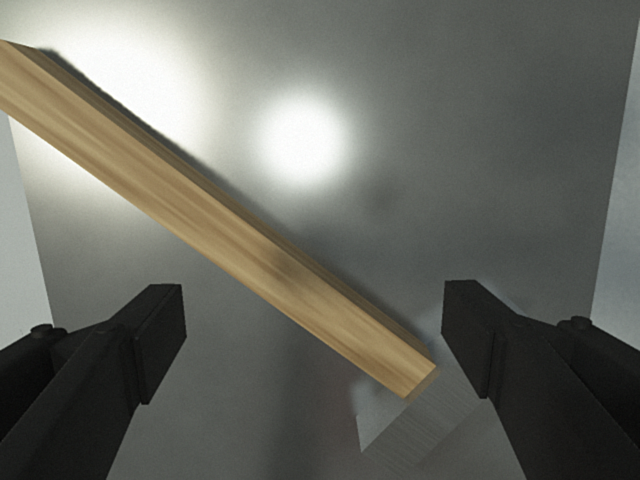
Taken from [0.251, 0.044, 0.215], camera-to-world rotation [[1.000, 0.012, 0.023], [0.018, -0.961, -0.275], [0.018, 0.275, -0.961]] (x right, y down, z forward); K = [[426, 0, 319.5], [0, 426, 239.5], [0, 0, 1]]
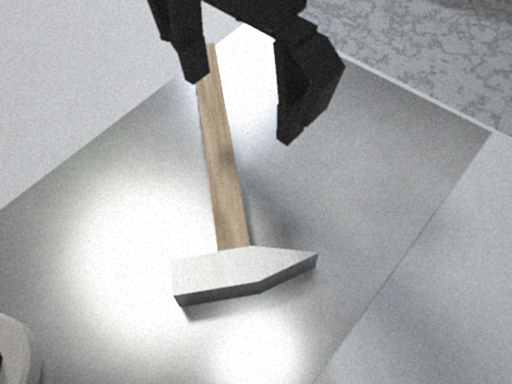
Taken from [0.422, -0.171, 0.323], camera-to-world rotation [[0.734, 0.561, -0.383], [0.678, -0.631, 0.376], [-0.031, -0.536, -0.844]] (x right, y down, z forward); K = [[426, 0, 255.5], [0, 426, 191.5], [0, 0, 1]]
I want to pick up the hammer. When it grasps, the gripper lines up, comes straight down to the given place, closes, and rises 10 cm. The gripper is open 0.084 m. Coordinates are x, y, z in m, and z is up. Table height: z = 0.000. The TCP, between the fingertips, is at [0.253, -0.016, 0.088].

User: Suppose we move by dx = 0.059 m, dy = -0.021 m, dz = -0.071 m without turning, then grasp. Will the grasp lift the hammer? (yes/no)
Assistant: no
